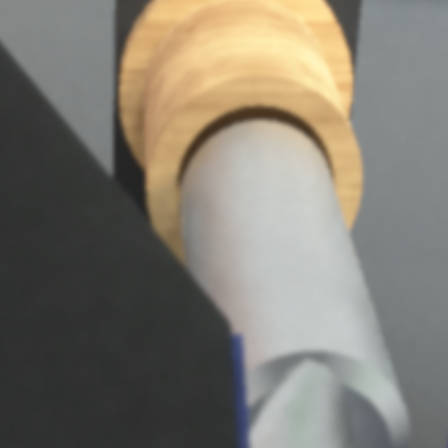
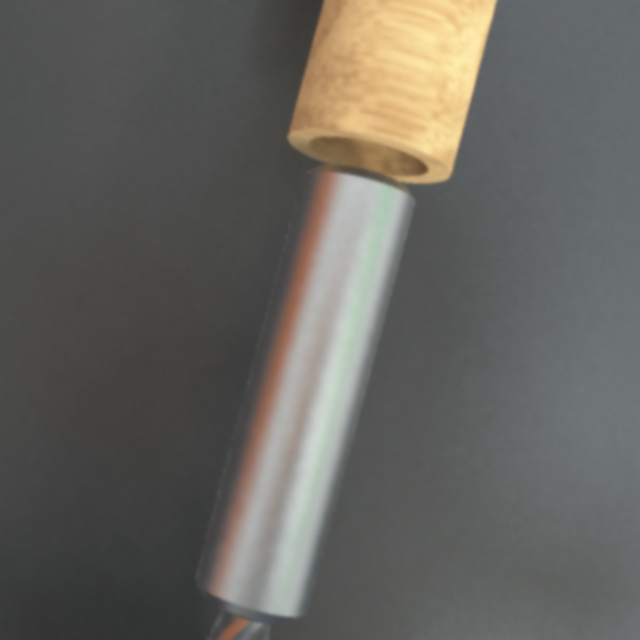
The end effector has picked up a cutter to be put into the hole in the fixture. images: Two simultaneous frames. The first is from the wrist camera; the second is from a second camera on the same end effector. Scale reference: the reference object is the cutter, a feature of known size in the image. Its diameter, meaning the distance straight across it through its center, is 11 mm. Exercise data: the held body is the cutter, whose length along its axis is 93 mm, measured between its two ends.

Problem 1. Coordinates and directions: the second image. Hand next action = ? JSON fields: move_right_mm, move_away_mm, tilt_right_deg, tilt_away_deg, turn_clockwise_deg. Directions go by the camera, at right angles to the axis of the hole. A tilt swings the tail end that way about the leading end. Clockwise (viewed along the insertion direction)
{"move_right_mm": 0.1, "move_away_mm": 0.3, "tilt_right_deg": 0, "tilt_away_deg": 0, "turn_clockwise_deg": 0}
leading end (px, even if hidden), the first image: (255, 194)
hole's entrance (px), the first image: (254, 187)
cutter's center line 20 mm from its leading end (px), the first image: (276, 299)
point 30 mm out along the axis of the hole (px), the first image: (288, 352)
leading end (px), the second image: (361, 178)
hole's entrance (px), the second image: (368, 156)
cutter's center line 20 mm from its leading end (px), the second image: (307, 381)
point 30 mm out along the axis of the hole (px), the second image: (287, 460)
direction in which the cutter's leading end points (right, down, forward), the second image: [0.26, -0.97, 0.03]
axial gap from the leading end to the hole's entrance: 2 mm
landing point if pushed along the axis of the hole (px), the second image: (367, 156)
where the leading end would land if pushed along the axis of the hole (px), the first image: (253, 184)
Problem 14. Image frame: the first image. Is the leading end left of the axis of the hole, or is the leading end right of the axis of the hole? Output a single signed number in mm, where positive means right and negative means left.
0
